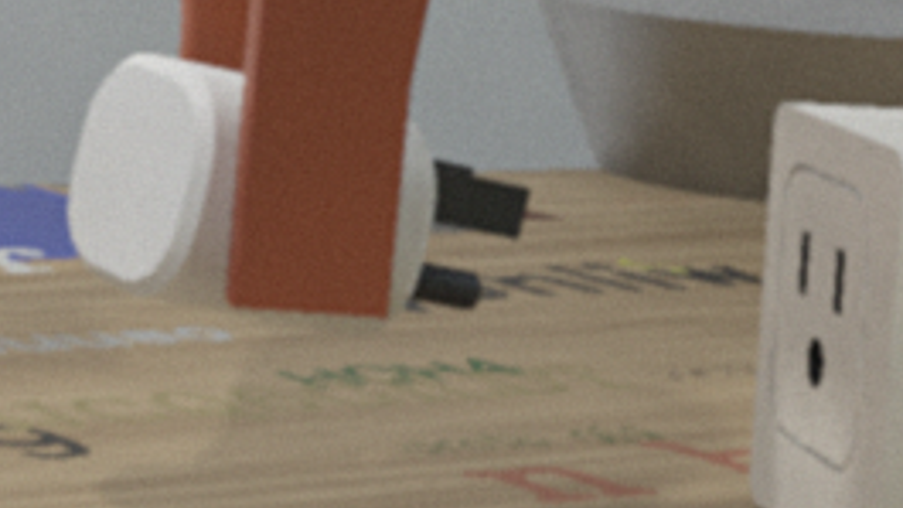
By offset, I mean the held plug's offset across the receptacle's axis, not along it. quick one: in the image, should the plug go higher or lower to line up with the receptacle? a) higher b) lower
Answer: b
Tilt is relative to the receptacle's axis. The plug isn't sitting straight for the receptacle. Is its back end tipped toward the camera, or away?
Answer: Toward
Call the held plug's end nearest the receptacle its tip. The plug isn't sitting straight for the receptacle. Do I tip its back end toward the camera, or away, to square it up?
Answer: Away
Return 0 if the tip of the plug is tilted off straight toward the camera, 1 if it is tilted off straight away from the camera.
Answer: 1
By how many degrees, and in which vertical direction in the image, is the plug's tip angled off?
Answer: 7° down
